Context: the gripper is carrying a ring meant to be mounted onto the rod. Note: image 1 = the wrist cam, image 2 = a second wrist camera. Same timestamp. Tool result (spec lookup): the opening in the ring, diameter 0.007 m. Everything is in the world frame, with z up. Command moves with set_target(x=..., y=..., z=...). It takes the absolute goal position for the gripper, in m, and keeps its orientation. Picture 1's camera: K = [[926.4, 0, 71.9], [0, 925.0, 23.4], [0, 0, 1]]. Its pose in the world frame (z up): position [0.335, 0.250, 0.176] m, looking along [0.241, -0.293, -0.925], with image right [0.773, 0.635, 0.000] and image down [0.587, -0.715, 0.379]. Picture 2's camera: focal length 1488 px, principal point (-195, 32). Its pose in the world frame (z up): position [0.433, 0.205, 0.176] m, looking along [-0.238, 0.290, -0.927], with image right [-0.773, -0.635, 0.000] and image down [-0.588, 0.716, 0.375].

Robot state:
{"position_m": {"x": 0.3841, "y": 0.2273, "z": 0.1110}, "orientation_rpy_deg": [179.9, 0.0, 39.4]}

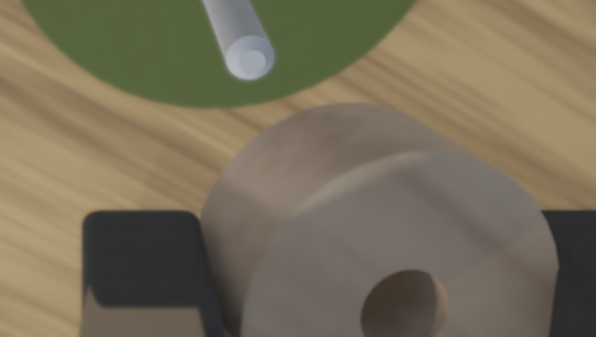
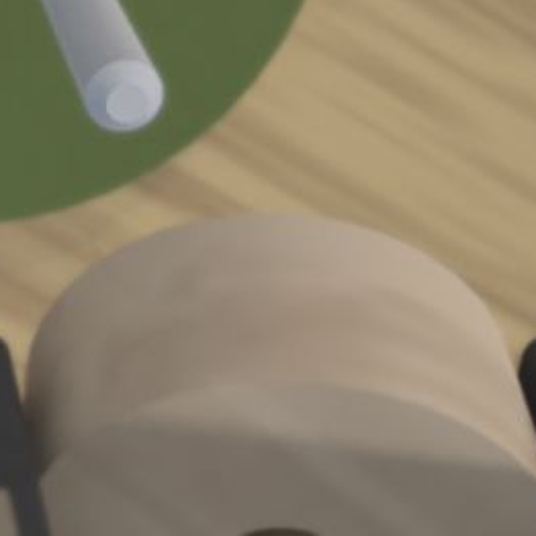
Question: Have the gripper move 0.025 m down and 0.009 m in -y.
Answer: set_target(x=0.3841, y=0.2183, z=0.0860)
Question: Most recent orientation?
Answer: [179.9, 0.0, 39.4]
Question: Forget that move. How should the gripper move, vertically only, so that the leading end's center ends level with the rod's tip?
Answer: set_target(x=0.3841, y=0.2273, z=0.0736)
